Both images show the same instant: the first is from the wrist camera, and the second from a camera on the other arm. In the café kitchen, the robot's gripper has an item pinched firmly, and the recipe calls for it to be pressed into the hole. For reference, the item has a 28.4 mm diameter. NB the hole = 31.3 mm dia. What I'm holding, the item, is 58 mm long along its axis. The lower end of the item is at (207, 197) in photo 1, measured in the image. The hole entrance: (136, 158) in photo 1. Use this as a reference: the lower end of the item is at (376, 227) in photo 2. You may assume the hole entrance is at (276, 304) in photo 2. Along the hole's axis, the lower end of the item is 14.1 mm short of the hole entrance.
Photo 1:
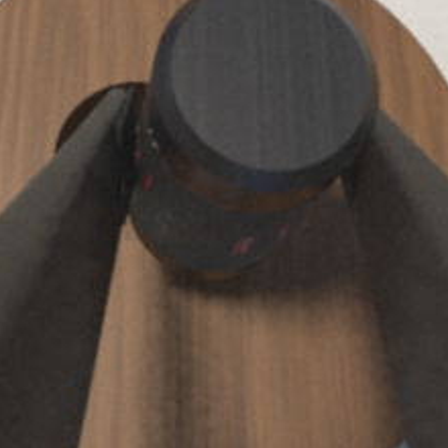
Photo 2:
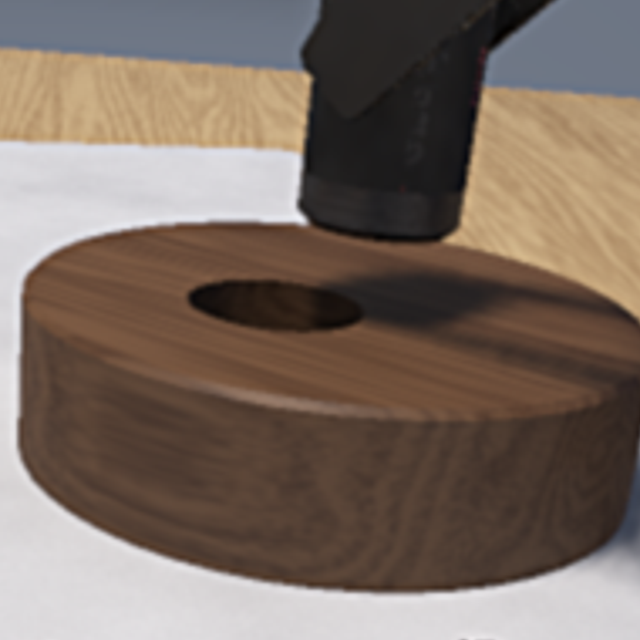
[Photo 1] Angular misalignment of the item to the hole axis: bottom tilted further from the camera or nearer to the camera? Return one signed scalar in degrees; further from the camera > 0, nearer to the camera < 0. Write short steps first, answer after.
Bottom at (207, 197)
50 mm back along its center line: (259, 95)
If it were straight, that would be at (246, 96)
The difference has a component of 4.7 px further from the camera
At about 7.3 px/mm, that's 4.7 / 7.3 = 0.6 mm
Its top leans asin(0.6 / 50) = 1° that way, so its bottom points nearer to the camera
So: -1

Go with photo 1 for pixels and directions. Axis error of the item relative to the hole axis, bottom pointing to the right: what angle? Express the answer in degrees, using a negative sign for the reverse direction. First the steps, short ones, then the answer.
Bottom at (207, 197)
50 mm back along its center line: (259, 95)
If it were straight, that would be at (246, 96)
The difference has a component of 12.6 px to the right
At about 7.81 px/mm, that's 12.6 / 7.81 = 1.6 mm
Its top leans asin(1.6 / 50) = 2° that way, so its bottom points to the left
So: -2

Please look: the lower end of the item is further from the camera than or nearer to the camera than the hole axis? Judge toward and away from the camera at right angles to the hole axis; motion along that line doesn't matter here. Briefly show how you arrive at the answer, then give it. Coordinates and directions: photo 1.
Photo 1: bottom at (207, 197), hole at (136, 158)
Photo 2: bottom at (376, 227), hole at (276, 304)
Let g be the gap along the axis, d the offset away from photo 1's camera, and s the offset to the right in photo 1
s ≈ 14.3 mm
In photo 1 it looks -5.6 mm out along the axis: 0.29 g + 0.95 d - 0.13 s = -5.6
In photo 2 it looks 14.8 mm out along the axis: 0.96 g + 0.2 d + 0.2 s = 14.8
Solving: g = 14.2 mm, d = -8.3 mm
So: Nearer
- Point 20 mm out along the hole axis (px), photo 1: (139, 123)
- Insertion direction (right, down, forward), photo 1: [-0.11, 0.46, 0.88]
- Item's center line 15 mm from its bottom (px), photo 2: (388, 139)
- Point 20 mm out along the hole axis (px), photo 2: (287, 189)
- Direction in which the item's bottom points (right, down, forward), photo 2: [-0.10, 0.92, 0.37]
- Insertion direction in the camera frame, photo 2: [-0.09, 0.91, 0.40]
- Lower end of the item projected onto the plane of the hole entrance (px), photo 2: (366, 306)
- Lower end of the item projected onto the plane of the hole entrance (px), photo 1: (199, 217)

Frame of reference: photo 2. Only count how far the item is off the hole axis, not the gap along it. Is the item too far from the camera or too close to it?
Too far from the camera, by 5.0 mm.
